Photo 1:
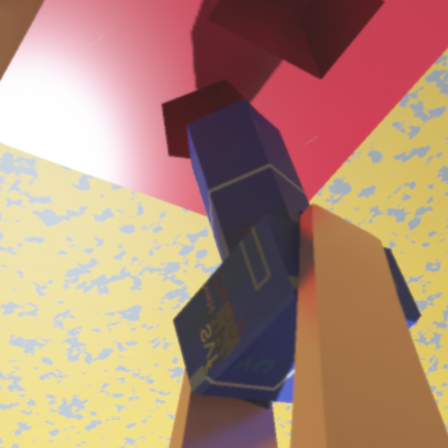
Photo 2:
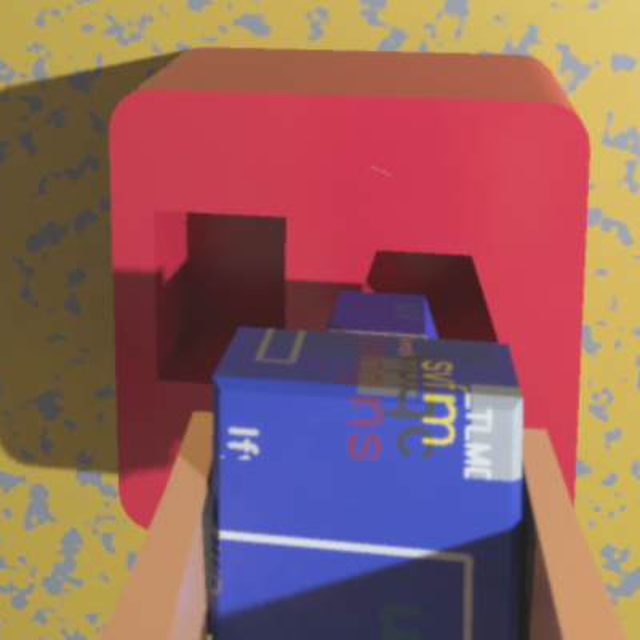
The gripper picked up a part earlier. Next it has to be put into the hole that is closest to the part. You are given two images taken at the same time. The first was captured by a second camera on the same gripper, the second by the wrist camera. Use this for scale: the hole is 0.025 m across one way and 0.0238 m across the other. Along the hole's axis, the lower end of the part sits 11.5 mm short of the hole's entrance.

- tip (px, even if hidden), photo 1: (229, 136)
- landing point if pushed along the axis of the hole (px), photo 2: (383, 317)
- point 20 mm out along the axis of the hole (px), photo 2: (422, 370)
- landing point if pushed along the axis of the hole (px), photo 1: (221, 103)

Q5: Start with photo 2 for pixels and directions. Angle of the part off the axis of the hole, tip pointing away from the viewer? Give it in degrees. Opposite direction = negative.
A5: 7

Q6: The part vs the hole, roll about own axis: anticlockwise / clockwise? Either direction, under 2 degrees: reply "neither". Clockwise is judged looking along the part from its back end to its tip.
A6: neither
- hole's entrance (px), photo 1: (210, 125)
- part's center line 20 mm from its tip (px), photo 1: (253, 202)

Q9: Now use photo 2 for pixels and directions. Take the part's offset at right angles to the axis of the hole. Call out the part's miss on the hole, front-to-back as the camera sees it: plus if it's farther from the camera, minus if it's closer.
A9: +1.4 mm

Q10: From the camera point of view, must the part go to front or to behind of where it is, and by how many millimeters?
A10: To front, 1.4 mm
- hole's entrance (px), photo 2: (422, 313)

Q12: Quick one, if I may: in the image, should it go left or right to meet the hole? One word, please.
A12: right

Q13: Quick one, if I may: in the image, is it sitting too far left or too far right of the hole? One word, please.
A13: left
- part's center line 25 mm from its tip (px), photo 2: (374, 411)
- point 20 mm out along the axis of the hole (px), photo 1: (223, 183)

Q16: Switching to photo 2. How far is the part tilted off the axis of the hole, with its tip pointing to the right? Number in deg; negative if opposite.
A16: 0
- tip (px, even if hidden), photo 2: (381, 348)

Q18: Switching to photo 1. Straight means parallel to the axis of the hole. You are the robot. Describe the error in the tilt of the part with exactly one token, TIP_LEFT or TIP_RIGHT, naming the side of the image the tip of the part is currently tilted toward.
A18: TIP_LEFT

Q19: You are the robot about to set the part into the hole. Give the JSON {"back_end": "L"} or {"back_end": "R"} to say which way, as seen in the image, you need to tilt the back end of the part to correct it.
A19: {"back_end": "L"}

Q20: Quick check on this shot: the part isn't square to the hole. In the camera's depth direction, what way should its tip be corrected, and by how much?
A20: Away from the camera, 5°

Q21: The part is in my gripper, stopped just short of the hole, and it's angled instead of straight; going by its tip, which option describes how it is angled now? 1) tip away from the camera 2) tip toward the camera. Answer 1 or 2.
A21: 2
